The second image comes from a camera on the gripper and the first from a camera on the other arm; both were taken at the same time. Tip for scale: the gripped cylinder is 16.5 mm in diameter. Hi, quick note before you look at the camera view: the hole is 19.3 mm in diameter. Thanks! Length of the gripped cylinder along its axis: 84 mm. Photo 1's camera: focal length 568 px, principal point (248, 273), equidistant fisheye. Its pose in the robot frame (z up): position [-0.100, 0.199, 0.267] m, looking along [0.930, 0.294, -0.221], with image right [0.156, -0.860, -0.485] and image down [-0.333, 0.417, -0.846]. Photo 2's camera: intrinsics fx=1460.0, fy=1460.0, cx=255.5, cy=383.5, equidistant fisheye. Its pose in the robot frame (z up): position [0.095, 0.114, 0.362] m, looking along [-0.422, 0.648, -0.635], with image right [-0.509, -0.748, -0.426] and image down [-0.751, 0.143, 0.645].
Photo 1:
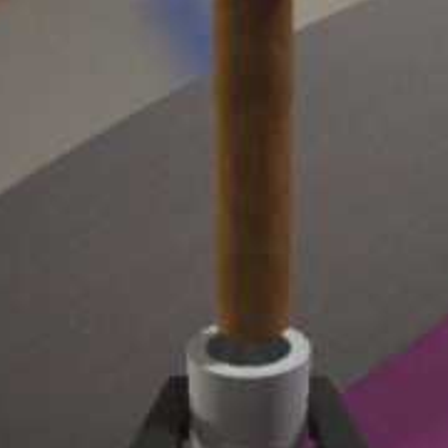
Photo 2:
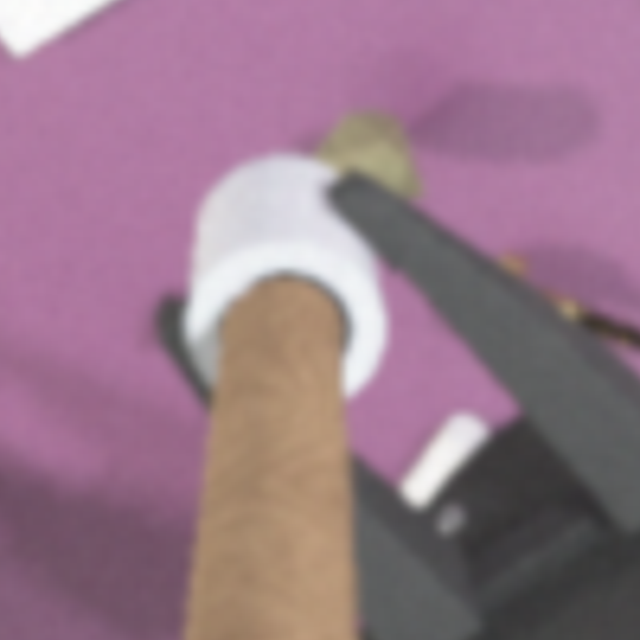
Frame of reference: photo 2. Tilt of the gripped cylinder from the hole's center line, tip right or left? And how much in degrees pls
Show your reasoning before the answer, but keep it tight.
Tip at (282, 327)
50 mm back along its center line: (275, 527)
If it were straight, that would be at (286, 539)
The difference has a component of 10.7 px left
At about 9.22 px/mm, that's 10.7 / 9.22 = 1.2 mm
Its rear end leans asin(1.2 / 50) = 1° that way, so its tip points right
Final answer: 1° right

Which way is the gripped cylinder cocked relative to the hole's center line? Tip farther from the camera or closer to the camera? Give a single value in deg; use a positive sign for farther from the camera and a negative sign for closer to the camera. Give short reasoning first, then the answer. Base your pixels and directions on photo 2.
If it were straight, the gripped cylinder would be seen about 27° from end-on
It's seen about 26° from end-on
Its rear end leans 27 - 26 = 1° closer to the camera, so its tip points farther from the camera
Final answer: 1

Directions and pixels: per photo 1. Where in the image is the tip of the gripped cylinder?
(252, 331)

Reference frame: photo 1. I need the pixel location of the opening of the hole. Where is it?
(248, 346)

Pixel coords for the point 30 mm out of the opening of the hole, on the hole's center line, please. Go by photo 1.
(247, 215)

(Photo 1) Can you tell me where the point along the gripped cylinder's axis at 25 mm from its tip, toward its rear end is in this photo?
(252, 221)

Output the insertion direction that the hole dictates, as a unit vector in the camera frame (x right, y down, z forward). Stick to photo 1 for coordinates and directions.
[0.00, 0.94, 0.34]

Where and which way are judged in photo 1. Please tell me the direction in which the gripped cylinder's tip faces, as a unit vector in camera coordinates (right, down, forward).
[0.00, 0.95, 0.30]

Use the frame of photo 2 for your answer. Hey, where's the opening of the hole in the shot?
(286, 331)

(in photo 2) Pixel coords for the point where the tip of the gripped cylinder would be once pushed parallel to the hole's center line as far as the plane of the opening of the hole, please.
(282, 318)

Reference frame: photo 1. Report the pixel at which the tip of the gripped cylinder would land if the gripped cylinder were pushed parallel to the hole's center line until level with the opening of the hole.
(252, 342)
